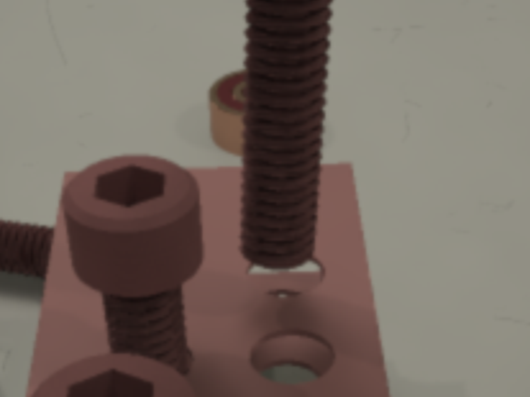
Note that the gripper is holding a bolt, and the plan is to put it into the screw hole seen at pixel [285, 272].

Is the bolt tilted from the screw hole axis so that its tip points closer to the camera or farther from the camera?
Closer
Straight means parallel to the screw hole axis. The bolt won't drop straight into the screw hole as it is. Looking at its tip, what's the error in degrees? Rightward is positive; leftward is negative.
-3°
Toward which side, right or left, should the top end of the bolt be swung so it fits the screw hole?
left
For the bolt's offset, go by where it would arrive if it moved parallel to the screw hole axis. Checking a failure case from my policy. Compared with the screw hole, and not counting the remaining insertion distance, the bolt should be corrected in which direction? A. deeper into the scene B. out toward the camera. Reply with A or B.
A
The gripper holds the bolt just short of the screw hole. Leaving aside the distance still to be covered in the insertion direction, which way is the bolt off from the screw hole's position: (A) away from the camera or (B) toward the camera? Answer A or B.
B
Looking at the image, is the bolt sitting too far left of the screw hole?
Yes
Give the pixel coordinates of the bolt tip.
(277, 251)
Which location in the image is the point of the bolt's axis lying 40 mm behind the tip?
(286, 64)
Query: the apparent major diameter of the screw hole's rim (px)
78 px
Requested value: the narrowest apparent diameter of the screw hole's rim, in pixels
46 px
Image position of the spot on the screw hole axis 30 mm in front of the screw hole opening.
(284, 151)
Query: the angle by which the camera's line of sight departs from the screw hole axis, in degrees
54°
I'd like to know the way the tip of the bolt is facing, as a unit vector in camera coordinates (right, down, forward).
[-0.04, 0.75, 0.66]
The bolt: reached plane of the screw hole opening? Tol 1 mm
No
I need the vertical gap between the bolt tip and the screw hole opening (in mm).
13.2 mm
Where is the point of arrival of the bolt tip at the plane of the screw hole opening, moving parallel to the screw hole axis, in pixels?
(278, 302)
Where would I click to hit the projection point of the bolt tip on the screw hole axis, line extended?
(285, 221)
